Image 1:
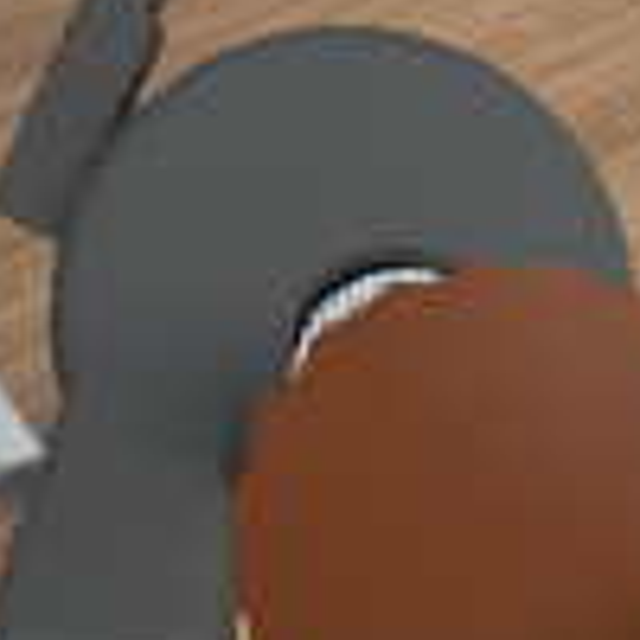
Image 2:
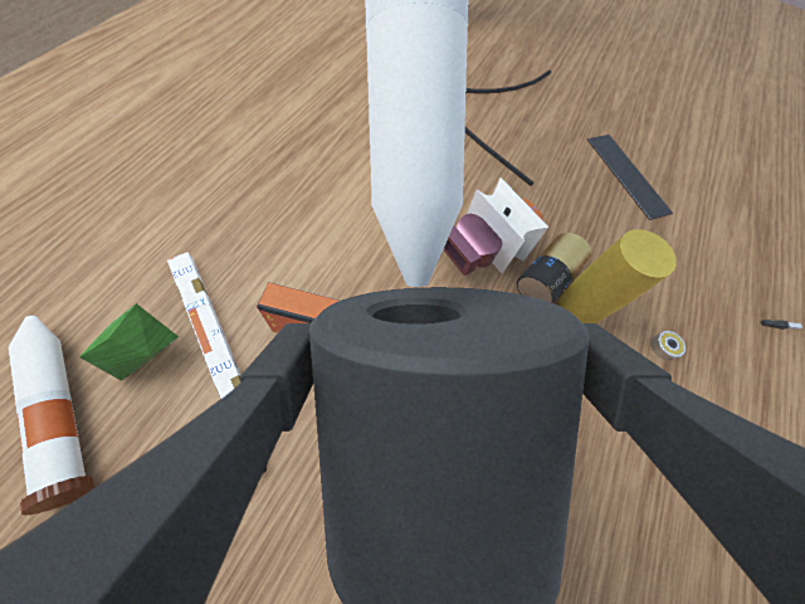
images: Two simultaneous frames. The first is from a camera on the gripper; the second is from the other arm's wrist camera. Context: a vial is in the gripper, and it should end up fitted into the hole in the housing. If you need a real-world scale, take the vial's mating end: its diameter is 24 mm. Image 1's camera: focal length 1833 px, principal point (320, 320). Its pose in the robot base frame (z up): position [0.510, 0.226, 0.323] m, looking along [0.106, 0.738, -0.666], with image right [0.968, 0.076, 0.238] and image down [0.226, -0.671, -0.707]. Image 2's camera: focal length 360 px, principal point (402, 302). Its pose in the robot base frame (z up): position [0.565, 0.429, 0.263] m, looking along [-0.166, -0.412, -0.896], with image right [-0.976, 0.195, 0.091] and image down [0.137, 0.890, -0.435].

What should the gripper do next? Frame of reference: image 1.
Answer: It's lined up and straight, so push it straight in.

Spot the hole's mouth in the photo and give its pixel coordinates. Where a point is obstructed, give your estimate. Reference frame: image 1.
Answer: (390, 364)

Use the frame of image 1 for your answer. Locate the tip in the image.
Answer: (393, 366)

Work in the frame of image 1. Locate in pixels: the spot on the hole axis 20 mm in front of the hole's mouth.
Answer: (399, 377)

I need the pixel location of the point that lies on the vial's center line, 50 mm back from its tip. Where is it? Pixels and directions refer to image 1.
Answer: (420, 407)

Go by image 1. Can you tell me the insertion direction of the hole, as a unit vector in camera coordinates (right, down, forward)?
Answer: [-0.01, -0.05, 1.00]

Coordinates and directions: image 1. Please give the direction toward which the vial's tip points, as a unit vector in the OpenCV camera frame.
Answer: [-0.01, -0.05, 1.00]

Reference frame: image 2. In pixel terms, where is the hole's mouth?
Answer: (416, 309)

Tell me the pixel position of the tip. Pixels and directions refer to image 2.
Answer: (417, 284)

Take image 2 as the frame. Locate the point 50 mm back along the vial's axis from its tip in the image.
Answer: (416, 86)

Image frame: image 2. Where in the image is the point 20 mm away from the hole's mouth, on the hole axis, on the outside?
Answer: (416, 238)

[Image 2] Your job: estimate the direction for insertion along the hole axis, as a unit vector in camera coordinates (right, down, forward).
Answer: [0.01, 0.97, 0.23]

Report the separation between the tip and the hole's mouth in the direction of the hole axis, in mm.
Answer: 7.2 mm

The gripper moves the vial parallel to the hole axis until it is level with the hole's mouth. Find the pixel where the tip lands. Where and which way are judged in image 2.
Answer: (417, 309)

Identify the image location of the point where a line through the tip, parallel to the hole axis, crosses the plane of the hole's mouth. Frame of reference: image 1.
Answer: (390, 361)

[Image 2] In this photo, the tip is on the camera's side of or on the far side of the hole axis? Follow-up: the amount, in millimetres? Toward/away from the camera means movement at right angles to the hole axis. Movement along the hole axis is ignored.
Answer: camera's side, 0.3 mm
